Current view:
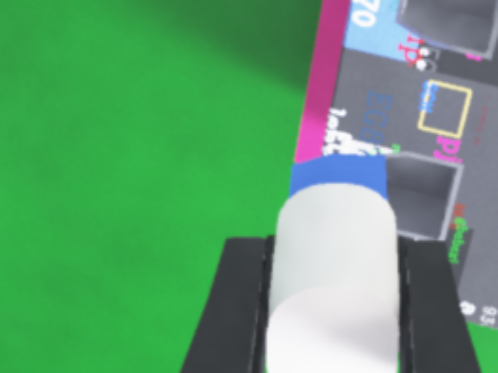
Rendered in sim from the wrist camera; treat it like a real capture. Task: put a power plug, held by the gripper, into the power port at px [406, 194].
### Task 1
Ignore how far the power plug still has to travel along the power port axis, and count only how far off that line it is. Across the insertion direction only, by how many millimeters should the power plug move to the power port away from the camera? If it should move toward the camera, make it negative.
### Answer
+8.3 mm
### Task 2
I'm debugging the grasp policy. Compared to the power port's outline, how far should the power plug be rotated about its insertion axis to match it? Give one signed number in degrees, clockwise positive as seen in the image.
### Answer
8.1°
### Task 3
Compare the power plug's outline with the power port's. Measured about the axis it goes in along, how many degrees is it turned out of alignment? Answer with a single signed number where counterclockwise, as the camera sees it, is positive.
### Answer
+8.1 degrees
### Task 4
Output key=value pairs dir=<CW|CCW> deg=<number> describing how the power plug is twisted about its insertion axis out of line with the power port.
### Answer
dir=CCW deg=8.1
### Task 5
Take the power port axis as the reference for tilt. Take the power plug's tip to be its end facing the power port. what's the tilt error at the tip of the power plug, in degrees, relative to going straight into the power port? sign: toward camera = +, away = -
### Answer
-2.6°
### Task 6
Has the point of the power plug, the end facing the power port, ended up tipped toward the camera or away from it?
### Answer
Away from it
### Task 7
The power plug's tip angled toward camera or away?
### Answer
away
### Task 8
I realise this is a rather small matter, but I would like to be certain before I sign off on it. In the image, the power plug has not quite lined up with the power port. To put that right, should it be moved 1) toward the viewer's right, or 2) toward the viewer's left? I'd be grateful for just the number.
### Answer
1
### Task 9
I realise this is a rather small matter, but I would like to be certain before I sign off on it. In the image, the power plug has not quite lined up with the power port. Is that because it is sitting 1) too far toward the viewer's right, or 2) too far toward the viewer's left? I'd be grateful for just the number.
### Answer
2
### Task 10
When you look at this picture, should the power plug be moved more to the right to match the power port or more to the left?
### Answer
right
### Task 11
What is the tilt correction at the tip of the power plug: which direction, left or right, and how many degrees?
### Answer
Right, 9.5°
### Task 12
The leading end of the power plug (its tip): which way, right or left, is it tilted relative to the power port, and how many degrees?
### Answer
Left, 9.5°
